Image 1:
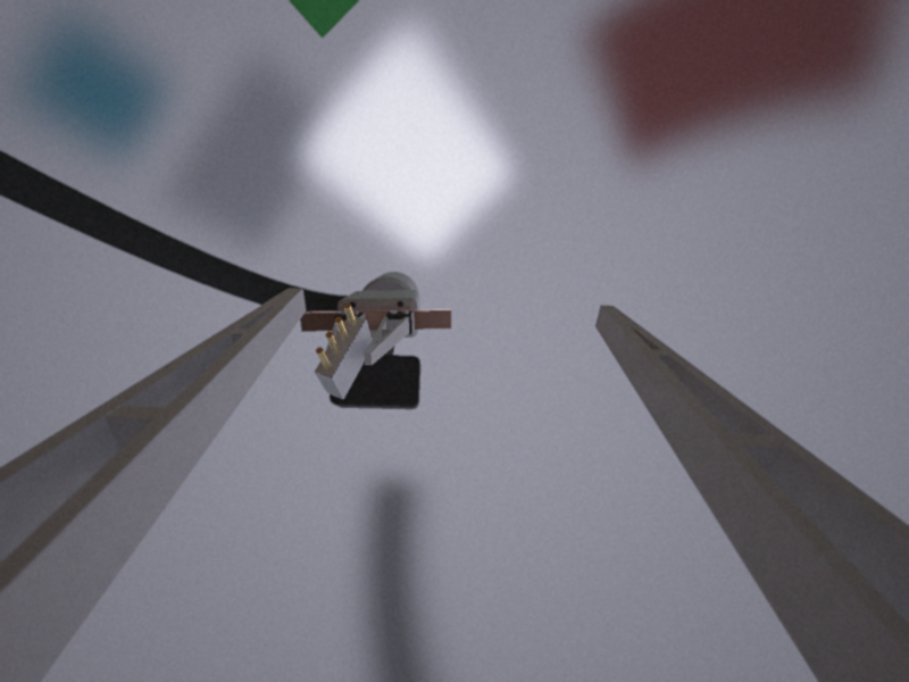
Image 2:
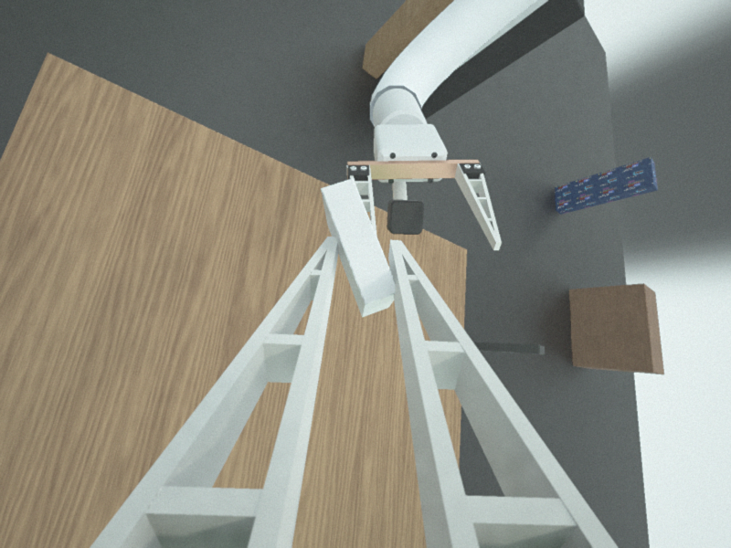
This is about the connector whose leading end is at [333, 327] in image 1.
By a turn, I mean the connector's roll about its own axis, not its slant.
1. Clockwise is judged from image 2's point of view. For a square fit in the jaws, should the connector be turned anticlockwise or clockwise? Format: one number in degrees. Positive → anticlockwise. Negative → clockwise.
-23
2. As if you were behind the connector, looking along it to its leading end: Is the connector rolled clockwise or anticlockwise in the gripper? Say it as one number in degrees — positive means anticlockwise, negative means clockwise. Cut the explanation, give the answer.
23
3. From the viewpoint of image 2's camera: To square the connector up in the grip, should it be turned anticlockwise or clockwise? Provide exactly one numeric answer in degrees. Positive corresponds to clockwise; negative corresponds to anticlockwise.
23
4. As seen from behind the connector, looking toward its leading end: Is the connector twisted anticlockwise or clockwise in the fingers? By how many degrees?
Anticlockwise, 23°
